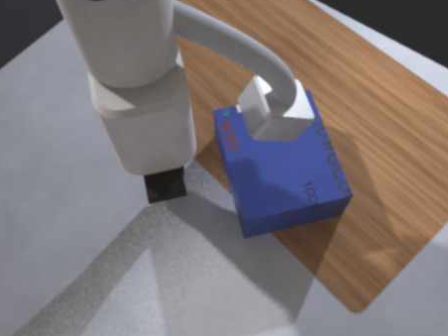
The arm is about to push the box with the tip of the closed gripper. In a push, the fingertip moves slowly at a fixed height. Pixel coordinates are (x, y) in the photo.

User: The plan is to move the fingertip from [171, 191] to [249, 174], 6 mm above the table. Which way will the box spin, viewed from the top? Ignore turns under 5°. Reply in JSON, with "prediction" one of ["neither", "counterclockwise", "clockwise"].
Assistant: {"prediction": "neither"}
